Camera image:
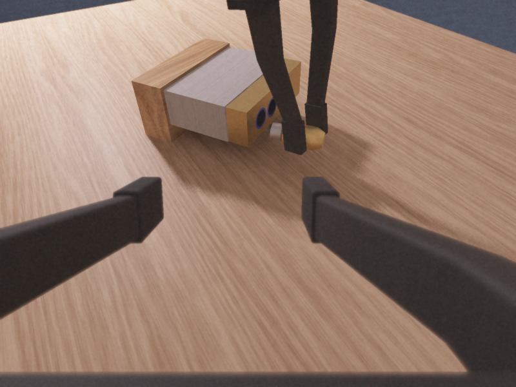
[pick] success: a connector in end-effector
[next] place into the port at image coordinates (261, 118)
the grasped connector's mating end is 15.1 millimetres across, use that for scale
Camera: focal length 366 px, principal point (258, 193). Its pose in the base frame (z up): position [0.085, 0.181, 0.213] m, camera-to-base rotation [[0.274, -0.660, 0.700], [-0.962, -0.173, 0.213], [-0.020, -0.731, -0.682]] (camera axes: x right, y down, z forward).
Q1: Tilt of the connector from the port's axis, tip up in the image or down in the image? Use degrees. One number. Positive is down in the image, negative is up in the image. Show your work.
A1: Tip at (270, 130)
30 mm back along its center line: (302, 136)
If it were straight, that would be at (300, 138)
The difference has a component of 2.7 px up in the image
At about 1.17 px/mm, that's 2.7 / 1.17 = 2.3 mm
Its rear end leans asin(2.3 / 30) = 4° that way, so its tip points down in the image
So: +4
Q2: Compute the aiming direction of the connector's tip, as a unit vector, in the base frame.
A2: [0.06, 1.00, 0.02]
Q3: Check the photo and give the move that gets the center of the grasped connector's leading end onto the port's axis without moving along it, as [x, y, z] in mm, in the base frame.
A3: [4.0, -0.9, 6.8]
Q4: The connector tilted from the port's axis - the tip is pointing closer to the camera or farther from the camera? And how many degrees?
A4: Closer, 8 deg
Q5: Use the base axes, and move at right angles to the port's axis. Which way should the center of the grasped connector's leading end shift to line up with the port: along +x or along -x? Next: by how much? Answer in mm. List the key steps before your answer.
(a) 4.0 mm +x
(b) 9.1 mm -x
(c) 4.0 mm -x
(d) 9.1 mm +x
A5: Move down in the image ≈ -7.9 mm, along [-0.57, 0.13, -0.81]
Move farther from the camera ≈ -0.6 mm, along [0.79, -0.18, -0.58]
x: -7.9 × -0.57 + -0.6 × 0.79 = 4.0 mm
So: a
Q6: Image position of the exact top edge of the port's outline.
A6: (263, 109)
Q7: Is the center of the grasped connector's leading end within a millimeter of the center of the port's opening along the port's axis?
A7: No
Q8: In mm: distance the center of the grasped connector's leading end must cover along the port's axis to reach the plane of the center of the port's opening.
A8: 11.2 mm
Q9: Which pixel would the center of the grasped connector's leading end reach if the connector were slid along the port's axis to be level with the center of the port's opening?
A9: (259, 127)
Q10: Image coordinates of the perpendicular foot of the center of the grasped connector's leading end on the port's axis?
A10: (272, 121)
